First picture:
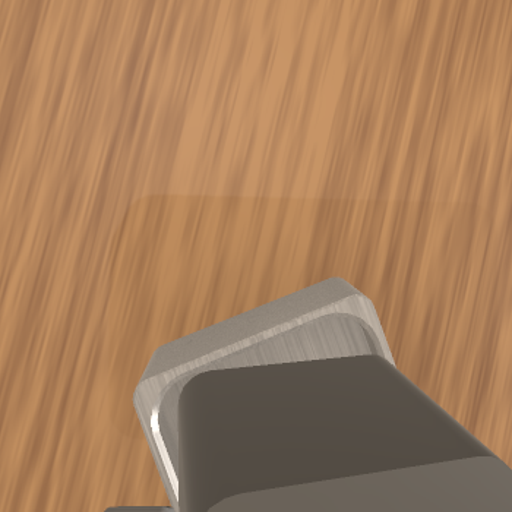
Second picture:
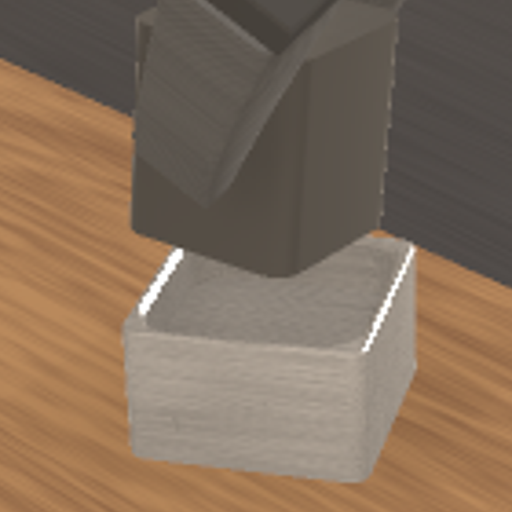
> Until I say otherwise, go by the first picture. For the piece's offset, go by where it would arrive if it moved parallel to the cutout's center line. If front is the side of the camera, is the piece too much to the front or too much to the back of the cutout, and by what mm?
Too much to the front, 2.0 mm.

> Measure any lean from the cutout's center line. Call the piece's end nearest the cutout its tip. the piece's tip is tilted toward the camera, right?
yes

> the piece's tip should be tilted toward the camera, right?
no

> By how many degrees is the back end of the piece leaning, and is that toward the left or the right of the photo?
5°, toward the right.

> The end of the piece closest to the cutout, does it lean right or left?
It leans left.

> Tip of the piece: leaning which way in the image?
Left

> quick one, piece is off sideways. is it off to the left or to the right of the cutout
to the left

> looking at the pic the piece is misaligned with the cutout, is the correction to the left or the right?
to the right

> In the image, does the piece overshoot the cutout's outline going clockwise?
Yes.

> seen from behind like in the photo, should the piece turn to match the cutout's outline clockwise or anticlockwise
anticlockwise
